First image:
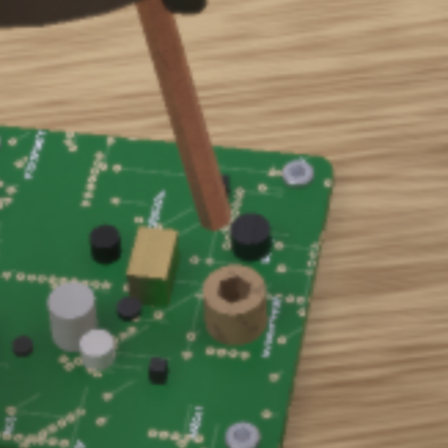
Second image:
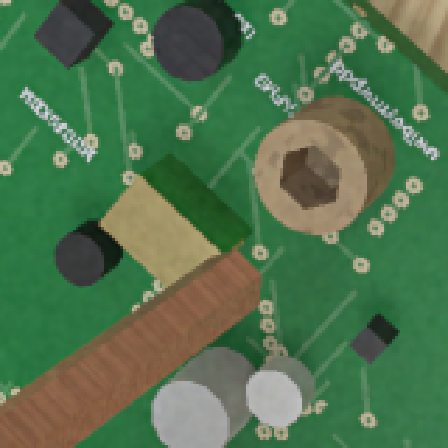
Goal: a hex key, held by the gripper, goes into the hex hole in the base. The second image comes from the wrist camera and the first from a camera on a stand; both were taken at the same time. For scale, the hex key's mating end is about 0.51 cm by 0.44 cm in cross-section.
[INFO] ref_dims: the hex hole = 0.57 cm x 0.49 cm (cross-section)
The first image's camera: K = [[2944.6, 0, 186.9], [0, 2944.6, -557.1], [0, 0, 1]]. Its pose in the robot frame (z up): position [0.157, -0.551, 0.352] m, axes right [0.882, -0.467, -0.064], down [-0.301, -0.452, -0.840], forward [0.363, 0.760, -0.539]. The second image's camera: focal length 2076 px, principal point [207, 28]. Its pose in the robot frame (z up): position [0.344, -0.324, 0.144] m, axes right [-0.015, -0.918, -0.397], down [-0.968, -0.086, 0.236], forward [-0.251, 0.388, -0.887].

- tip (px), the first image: [216, 221]
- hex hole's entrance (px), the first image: [233, 289]
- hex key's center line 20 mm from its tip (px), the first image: [186, 118]
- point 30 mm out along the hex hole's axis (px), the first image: [222, 152]
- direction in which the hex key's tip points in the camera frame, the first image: [0.23, 0.88, 0.42]
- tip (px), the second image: [237, 278]
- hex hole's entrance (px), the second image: [310, 177]
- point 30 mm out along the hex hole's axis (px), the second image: [153, 310]
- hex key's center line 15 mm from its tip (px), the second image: [117, 366]
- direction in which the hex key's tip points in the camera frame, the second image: [0.56, -0.30, 0.77]
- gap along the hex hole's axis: 17 mm
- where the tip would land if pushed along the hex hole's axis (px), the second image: [319, 205]
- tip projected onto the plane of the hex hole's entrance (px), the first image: [223, 299]

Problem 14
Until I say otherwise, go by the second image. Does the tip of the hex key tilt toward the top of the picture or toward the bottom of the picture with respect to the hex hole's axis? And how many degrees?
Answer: 5° up

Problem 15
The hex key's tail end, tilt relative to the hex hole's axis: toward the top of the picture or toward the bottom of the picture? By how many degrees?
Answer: 5° down

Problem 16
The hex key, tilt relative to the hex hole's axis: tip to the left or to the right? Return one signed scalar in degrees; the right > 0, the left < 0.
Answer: 11

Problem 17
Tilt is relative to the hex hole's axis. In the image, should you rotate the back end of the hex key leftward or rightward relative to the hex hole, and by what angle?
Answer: Rightward, 11°

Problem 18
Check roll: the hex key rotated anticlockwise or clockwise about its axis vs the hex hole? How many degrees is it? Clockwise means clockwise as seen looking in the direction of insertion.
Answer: 2° anticlockwise

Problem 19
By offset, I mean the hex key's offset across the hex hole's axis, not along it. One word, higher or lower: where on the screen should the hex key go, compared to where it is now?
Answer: higher

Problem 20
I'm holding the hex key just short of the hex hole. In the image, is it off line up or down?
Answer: down

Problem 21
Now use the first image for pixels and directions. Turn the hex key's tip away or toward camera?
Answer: away

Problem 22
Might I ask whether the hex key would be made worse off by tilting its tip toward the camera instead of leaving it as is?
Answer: Yes
